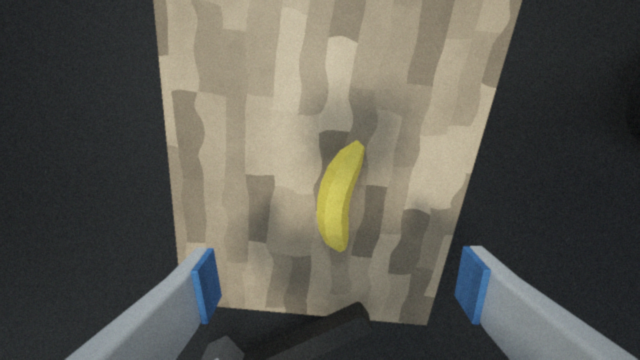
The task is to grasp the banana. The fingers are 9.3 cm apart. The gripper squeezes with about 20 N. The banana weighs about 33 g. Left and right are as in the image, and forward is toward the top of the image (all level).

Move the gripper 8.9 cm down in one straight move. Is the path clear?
Yes
